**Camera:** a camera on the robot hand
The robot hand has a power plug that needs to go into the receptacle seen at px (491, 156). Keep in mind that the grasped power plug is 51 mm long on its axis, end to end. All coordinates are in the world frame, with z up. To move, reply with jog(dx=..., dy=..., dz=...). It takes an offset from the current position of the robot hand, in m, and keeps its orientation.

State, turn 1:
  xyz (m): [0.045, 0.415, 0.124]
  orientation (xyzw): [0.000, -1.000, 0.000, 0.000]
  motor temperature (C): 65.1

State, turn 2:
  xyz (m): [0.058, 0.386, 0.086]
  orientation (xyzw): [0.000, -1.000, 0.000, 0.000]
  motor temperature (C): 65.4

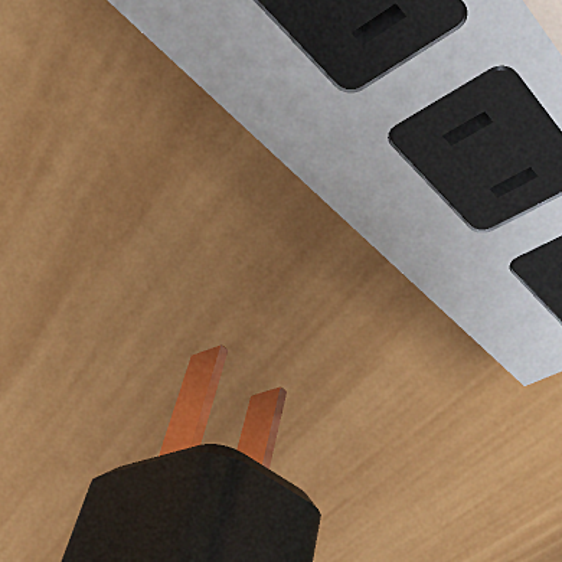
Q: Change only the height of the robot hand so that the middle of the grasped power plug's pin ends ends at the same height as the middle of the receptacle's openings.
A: jog(dx=0.000, dy=0.000, dz=-0.020)

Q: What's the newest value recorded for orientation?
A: [0.000, -1.000, 0.000, 0.000]

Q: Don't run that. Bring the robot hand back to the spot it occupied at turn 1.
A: jog(dx=-0.013, dy=0.029, dz=0.038)
